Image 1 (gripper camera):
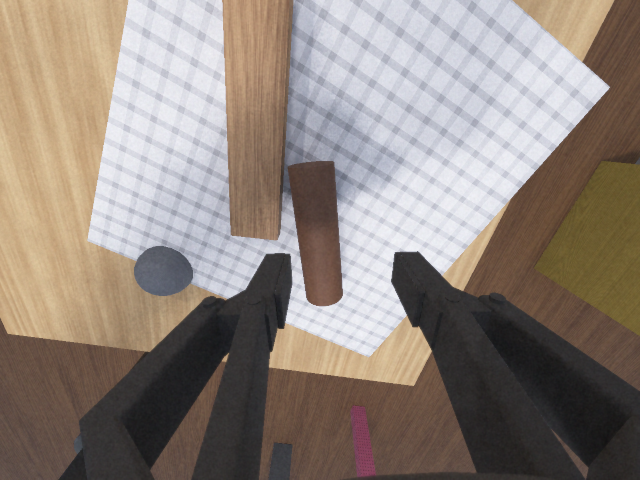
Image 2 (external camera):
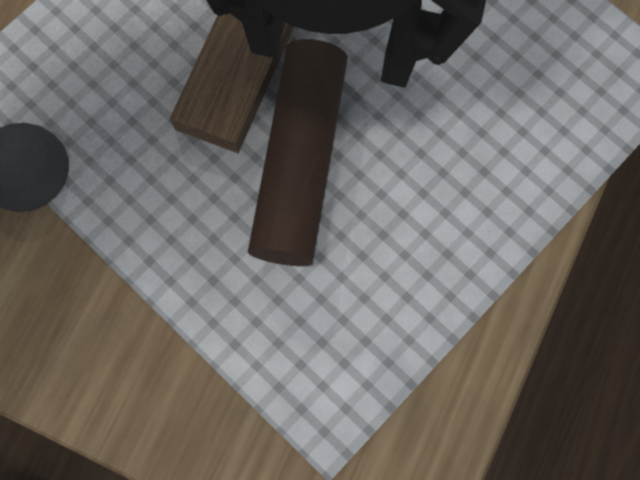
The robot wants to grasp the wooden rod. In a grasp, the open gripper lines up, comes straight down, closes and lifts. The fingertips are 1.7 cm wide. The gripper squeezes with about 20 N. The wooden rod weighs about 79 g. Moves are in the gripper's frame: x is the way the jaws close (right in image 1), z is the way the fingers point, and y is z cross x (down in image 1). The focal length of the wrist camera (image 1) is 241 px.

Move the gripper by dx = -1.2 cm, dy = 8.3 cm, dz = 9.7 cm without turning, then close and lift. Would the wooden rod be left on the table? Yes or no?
No

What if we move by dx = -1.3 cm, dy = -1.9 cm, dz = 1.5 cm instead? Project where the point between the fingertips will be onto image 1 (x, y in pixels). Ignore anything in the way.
[316, 222]

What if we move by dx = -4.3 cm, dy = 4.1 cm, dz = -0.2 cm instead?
[265, 332]
